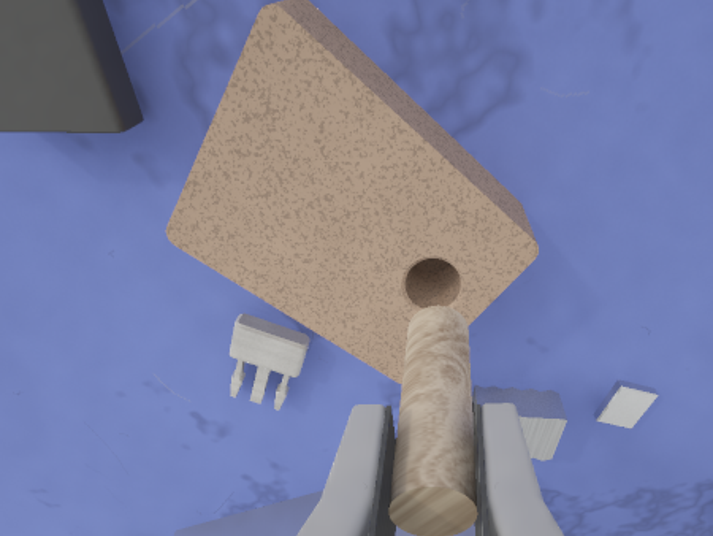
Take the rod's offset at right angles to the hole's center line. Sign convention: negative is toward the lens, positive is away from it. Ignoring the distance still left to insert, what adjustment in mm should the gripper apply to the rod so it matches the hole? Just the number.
-1.8

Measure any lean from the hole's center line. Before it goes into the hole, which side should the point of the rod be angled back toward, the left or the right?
It should be angled back toward the left.

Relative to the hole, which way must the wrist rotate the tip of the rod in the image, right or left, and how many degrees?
Left, 2.0 degrees

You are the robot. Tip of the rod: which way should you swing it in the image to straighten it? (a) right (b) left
b

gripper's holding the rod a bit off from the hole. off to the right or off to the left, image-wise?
to the right

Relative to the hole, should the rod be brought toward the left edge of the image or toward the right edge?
It should be brought toward the left edge.

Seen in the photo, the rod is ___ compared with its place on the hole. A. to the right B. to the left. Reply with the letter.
A
